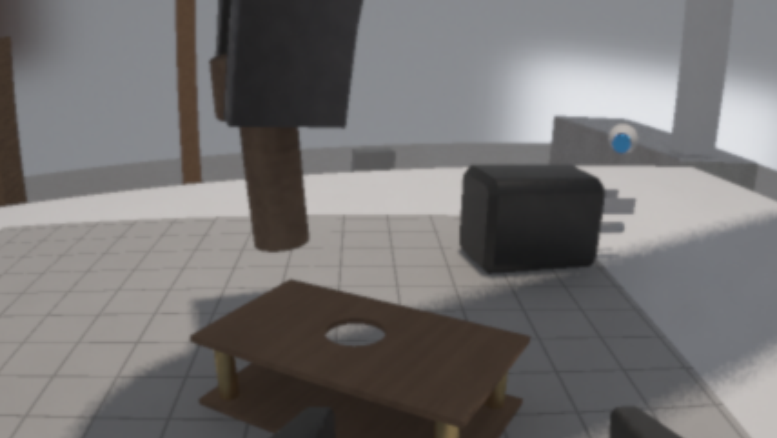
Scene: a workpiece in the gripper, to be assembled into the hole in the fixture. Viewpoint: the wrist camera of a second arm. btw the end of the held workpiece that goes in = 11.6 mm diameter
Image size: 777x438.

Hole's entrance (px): (355, 331)
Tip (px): (282, 241)
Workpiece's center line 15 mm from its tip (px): (273, 171)
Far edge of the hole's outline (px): (353, 318)
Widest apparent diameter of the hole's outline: 61 px
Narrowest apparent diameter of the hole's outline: 28 px
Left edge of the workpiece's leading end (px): (254, 244)
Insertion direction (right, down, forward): [-0.04, 0.89, 0.44]
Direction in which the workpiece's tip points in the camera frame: [0.03, 0.88, 0.48]
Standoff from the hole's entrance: 24.1 mm
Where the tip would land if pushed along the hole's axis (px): (287, 345)
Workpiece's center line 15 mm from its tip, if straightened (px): (279, 170)
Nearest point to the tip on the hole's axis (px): (354, 231)
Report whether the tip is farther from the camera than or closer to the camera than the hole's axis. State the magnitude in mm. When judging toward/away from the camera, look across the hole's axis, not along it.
5.6 mm closer
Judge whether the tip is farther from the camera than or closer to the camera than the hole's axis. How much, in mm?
5.6 mm closer
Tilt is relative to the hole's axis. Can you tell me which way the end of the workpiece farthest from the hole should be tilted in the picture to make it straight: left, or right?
Right
